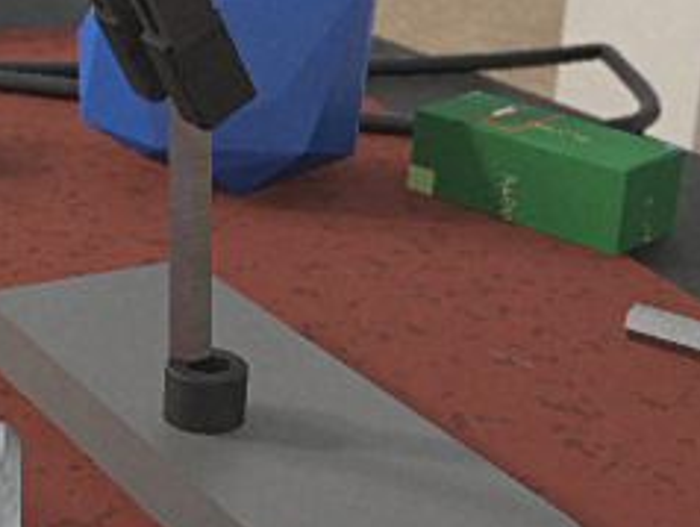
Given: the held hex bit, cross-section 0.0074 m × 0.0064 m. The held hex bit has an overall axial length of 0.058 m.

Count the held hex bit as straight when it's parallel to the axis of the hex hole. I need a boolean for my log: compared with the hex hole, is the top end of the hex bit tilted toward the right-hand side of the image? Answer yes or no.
no
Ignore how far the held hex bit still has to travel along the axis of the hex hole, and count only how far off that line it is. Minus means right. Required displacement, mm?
-2.8 mm
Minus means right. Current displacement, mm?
2.8 mm
